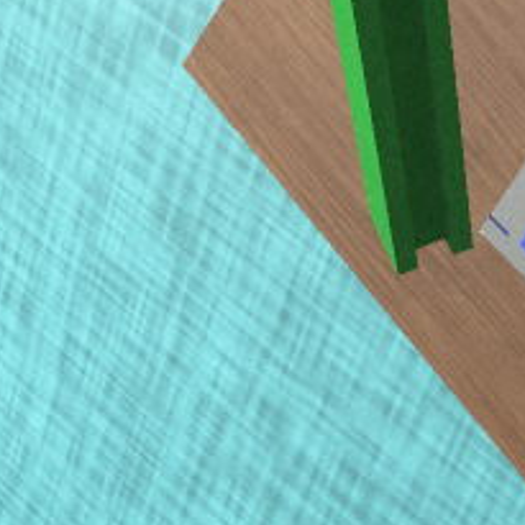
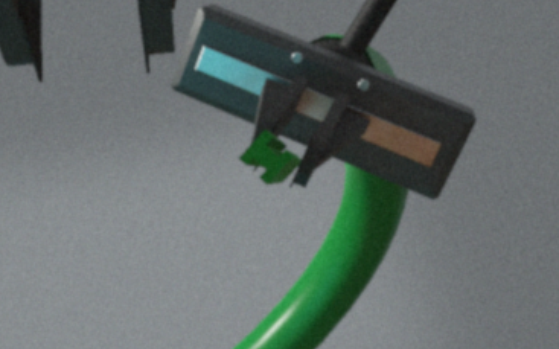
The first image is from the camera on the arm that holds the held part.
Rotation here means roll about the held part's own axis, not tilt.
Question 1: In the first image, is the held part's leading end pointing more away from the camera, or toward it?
Away

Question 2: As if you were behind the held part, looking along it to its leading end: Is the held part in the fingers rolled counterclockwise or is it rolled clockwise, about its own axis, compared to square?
Counterclockwise

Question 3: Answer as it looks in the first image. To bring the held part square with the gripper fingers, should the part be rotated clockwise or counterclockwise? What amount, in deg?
Clockwise, 20°
